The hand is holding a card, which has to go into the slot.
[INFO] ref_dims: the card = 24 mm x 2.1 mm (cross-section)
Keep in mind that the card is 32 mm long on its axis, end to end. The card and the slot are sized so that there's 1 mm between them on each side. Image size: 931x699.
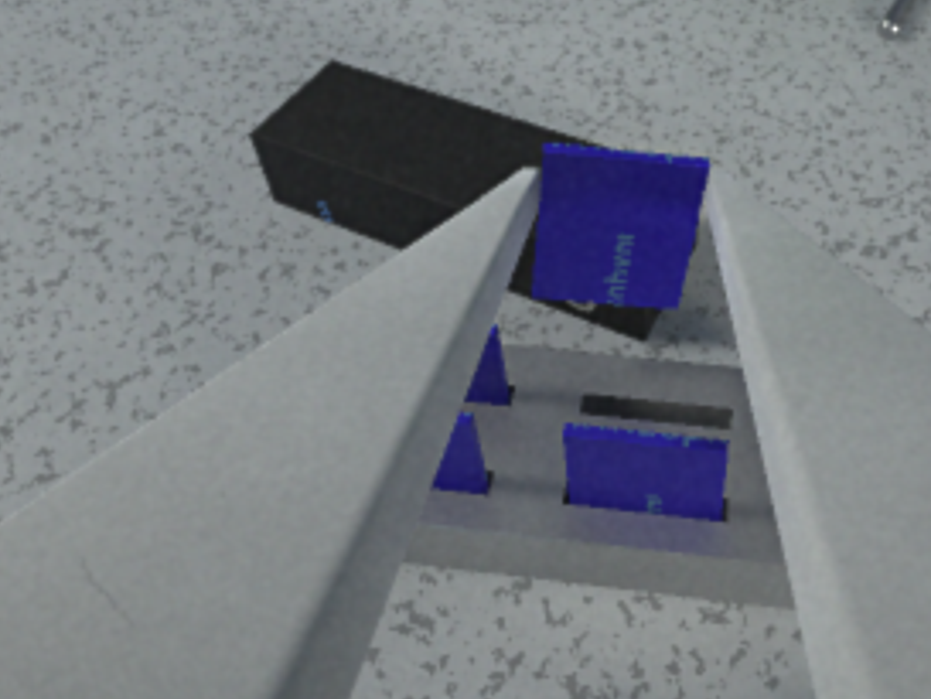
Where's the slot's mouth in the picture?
[656, 411]
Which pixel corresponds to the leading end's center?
[605, 299]
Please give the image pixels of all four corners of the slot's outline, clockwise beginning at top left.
[582, 393], [733, 408], [732, 430], [578, 414]
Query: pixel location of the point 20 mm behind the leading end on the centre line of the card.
[618, 213]
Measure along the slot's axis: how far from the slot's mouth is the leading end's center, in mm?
18.6 mm
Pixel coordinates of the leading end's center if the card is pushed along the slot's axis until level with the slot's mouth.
[608, 364]
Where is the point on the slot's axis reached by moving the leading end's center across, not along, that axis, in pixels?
[657, 347]
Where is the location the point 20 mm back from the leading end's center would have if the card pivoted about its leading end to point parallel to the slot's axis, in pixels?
[601, 217]
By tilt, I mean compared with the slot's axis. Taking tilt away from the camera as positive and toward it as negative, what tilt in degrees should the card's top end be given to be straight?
-3°
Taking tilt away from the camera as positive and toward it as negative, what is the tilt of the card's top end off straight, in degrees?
+3°
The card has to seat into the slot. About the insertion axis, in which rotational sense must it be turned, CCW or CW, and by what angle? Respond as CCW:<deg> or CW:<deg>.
CW:7
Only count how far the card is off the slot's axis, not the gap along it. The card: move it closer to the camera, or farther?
Closer
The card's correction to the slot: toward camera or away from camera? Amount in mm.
Toward camera, 9.5 mm.
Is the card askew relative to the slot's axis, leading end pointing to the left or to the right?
left
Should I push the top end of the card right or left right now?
Left
